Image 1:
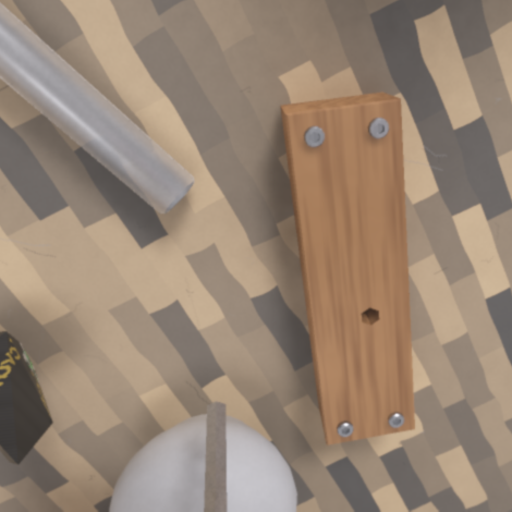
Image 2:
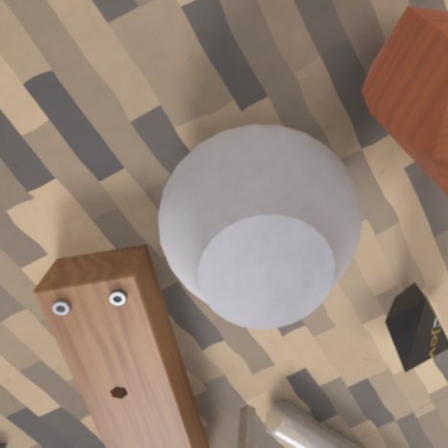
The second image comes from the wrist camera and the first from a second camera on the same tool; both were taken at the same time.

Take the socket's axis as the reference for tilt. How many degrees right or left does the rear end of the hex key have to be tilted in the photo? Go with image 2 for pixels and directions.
4° right.

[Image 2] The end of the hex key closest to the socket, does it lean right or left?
It leans right.

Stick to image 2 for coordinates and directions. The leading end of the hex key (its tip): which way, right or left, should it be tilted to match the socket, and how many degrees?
Left, 4°

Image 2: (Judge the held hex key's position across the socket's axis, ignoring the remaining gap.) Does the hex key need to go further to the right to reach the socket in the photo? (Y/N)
N

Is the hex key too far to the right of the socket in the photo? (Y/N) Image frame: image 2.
Y

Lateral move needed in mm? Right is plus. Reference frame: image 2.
-34.4 mm

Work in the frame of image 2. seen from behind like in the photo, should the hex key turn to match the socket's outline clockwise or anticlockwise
anticlockwise

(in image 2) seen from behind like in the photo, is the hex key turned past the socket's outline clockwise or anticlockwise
clockwise

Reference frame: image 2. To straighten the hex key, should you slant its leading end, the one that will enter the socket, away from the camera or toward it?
toward

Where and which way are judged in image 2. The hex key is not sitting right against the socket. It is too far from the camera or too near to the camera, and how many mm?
Too near to the camera, by 16.3 mm.

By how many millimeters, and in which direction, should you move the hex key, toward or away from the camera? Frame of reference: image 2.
16.3 mm away from the camera

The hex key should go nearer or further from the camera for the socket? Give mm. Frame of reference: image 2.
Further, 16.3 mm.
